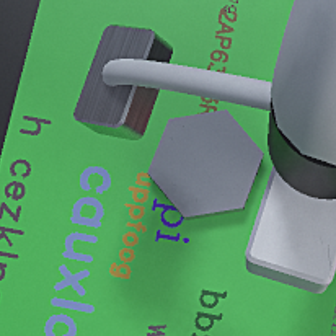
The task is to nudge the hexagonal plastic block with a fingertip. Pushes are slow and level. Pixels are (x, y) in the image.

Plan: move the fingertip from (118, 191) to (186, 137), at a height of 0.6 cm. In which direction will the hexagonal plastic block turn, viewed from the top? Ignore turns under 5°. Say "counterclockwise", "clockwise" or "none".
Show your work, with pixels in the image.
In the image, it goes mostly right.
The center of mass is at (206, 164).
The push's line passes above the center of mass.
Pushing right, above the center of mass, turns it clockwise.
Answer: clockwise
